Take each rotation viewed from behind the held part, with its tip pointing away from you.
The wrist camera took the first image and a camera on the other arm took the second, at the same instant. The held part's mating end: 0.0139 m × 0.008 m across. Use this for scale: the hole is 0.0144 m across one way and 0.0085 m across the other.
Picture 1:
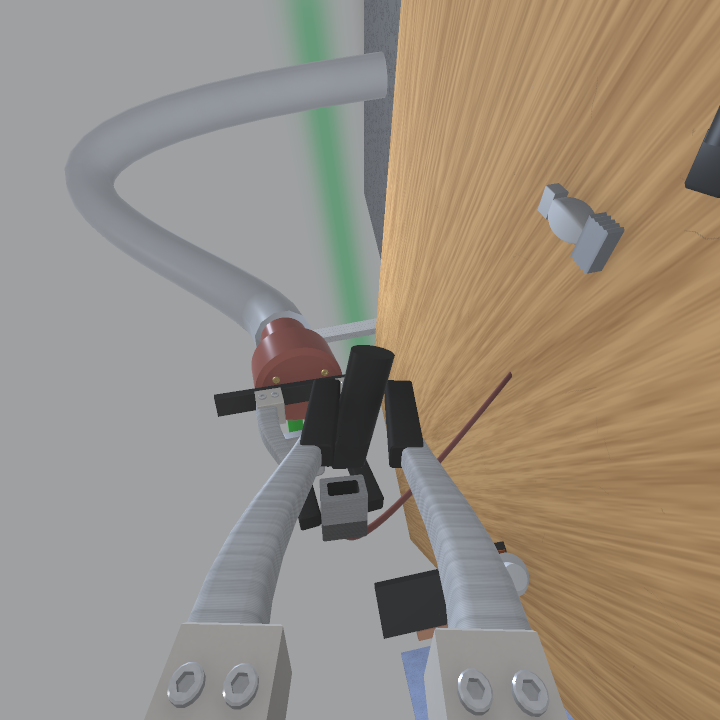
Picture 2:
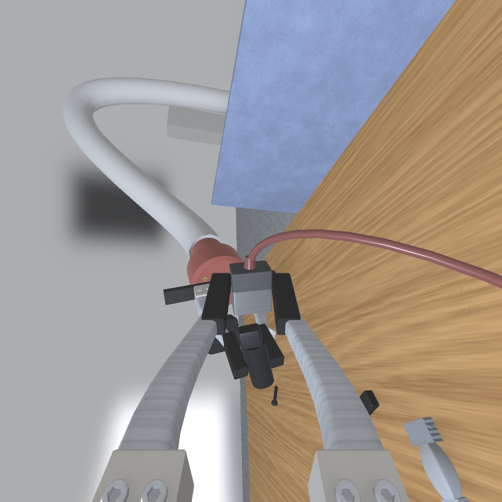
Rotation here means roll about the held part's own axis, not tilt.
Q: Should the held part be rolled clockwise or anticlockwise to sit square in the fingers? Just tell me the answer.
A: Clockwise
